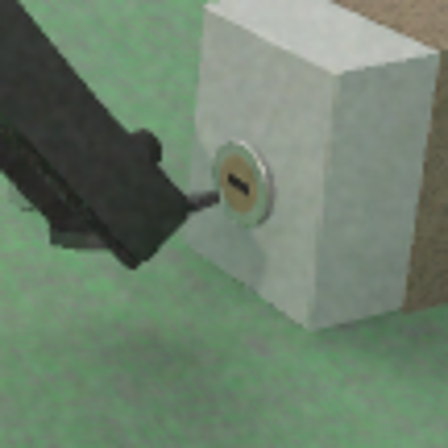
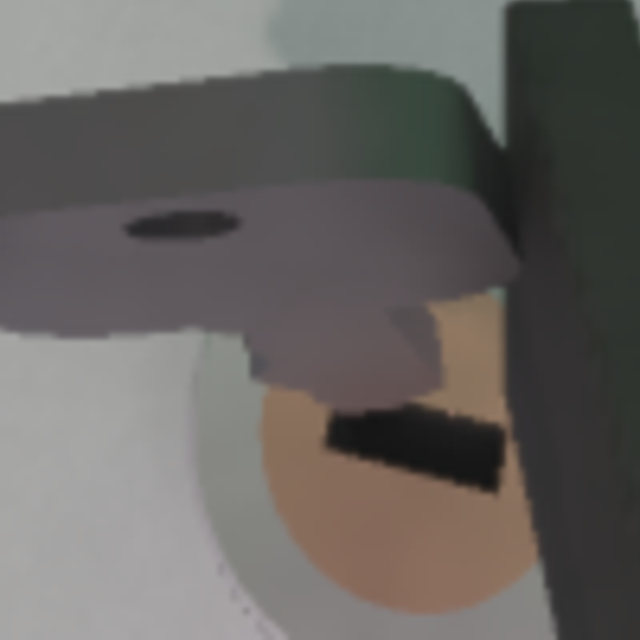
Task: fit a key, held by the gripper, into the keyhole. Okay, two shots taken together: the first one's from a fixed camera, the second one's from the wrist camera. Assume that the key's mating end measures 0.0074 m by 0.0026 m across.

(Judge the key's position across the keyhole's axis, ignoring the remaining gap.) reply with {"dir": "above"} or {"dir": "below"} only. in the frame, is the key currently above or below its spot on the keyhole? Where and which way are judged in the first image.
{"dir": "below"}

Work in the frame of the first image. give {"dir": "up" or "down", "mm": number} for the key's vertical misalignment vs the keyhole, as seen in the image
{"dir": "down", "mm": 2}

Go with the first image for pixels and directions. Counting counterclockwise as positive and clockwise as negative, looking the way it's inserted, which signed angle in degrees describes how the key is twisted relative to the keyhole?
18°

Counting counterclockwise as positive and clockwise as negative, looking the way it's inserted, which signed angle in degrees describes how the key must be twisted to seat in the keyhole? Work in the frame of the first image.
-18°

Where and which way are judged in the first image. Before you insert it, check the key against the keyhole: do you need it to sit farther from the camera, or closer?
Farther

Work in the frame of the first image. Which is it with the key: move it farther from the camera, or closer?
Move it farther from the camera, 1 mm.

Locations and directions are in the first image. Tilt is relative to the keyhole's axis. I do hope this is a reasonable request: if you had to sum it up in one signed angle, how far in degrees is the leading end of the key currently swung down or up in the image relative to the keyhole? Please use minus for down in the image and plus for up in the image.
+3°

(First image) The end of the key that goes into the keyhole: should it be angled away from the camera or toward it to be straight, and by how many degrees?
Toward the camera, 6°

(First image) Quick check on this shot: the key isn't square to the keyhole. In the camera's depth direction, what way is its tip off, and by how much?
Away from the camera, 6°

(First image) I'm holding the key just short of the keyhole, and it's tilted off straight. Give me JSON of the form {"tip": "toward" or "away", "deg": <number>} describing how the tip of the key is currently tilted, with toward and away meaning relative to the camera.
{"tip": "away", "deg": 6}
